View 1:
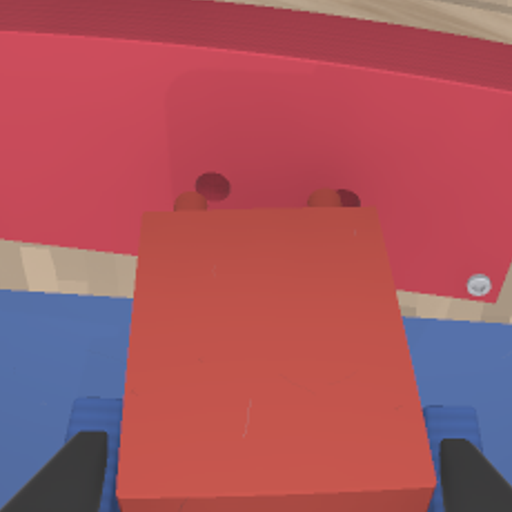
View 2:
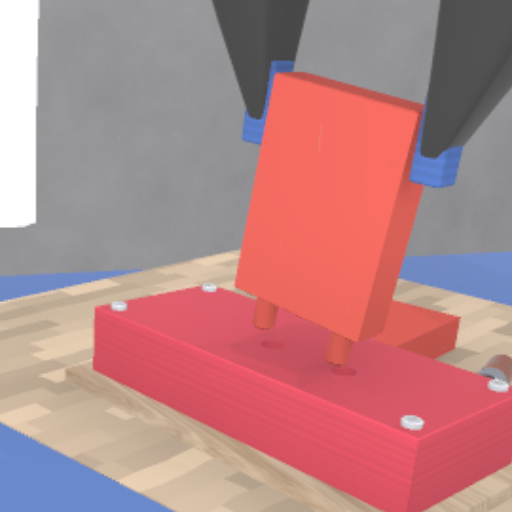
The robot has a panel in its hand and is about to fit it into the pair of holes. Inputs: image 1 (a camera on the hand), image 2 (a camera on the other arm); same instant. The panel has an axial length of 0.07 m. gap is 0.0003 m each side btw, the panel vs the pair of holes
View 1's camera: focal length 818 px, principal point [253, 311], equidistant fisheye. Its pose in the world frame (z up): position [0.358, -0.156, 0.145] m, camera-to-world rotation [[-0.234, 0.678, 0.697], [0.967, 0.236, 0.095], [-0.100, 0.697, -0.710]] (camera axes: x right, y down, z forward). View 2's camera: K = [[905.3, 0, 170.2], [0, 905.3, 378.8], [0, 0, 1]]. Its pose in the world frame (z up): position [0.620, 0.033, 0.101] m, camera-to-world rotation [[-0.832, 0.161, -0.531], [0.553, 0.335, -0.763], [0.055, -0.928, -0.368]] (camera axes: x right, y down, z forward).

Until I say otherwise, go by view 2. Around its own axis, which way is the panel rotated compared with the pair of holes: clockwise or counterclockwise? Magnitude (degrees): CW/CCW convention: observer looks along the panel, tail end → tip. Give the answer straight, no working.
Counterclockwise, 5°

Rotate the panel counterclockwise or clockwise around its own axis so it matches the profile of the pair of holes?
Clockwise

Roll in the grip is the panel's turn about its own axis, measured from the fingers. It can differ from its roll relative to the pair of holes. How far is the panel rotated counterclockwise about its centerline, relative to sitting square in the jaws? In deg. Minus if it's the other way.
0

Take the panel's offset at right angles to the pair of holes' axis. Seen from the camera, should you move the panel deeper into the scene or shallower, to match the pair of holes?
Shallower

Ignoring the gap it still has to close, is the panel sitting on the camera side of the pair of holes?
No

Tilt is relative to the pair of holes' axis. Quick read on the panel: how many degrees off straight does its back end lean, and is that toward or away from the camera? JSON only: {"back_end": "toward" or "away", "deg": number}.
{"back_end": "toward", "deg": 5}

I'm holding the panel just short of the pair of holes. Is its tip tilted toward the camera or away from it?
Away from the camera.

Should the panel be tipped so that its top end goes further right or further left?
left

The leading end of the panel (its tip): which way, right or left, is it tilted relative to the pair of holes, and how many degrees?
Left, 6°

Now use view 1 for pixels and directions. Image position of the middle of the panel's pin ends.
[257, 201]

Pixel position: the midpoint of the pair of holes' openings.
[277, 195]

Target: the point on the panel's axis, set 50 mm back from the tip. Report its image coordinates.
[270, 405]

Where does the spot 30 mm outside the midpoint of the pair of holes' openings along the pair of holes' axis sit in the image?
[263, 300]

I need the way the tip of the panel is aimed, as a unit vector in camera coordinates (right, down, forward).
[-0.03, -0.71, 0.71]

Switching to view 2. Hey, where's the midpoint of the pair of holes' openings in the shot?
[306, 357]

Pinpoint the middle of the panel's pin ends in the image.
[298, 343]

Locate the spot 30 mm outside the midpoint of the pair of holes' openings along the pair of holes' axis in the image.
[319, 252]

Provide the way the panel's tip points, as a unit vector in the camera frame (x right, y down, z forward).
[-0.15, 0.88, 0.45]

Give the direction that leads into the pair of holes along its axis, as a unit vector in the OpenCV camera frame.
[-0.05, 0.93, 0.37]

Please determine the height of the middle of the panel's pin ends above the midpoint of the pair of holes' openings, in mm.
3.1 mm

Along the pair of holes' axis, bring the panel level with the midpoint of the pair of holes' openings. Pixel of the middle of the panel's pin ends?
[297, 353]

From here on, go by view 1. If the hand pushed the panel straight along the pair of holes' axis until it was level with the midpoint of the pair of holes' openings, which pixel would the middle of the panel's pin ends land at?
[258, 191]
